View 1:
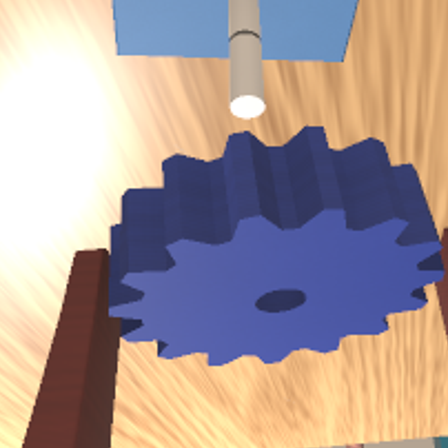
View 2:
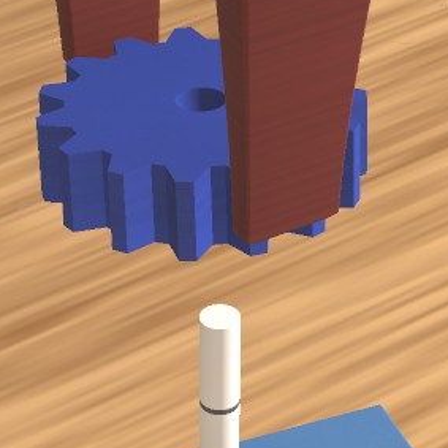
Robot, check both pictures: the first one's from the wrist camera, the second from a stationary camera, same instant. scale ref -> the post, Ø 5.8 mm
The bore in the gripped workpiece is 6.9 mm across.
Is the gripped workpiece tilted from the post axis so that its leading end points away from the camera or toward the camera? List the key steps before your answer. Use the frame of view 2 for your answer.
If it were straight, the gripped workpiece would be seen about 56° from end-on
It's seen about 60° from end-on
Its back end leans 60 - 56 = 4° away from the camera, so its leading end points toward the camera
So: toward
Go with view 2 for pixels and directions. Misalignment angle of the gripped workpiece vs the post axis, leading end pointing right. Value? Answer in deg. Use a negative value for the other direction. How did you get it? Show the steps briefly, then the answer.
Leading end at [203, 175]
10 mm back along its center line: [201, 110]
If it were straight, that would be at [203, 113]
The difference has a component of 2.4 px left
At about 7.5 px/mm, that's 2.4 / 7.5 = 0.3 mm
Its back end leans asin(0.3 / 10) = 2° that way, so its leading end points right
So: +2
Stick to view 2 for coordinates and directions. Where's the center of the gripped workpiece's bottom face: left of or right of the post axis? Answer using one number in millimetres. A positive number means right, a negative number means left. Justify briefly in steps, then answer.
Leading end at [203, 175], post at [220, 316]
Gap along the axis ≈ 23.1 mm
Pushed straight on, it lands at [203, 310]
Its miss has a component of 16.4 px left
Scale that way ≈ 7.07 px/mm
Offset = 16.4 / 7.07 = 2.3 mm
So: -2.3
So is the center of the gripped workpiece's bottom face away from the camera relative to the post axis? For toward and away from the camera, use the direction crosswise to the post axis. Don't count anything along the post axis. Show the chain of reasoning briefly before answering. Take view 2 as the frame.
View 2: leading end at [203, 175], post at [220, 316]
View 1: leading end at [268, 223], post at [247, 107]
Let g be the gap along the axis, d the offset away from view 2's camera, and s the offset to the right in view 2
s ≈ -2.3 mm
In view 2 it looks 19.2 mm out along the axis: 0.79 g + 0.61 d = 19.2
In view 1 it looks 2.4 mm across the axis (right is positive): 0.89 d - 0.46 s = 2.4
Solving: g = 23.1 mm, d = 1.5 mm
So: yes
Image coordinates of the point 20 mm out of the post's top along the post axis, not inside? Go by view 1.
[251, 210]
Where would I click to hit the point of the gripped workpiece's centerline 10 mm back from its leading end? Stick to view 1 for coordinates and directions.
[279, 289]
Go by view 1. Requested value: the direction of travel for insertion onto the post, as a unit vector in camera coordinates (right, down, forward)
[-0.04, -0.74, 0.68]
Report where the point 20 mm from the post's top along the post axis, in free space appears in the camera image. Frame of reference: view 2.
[220, 200]
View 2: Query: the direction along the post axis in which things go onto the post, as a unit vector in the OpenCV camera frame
[-0.01, 0.81, 0.58]
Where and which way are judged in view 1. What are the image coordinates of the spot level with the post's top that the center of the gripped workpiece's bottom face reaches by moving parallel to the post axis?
[261, 101]
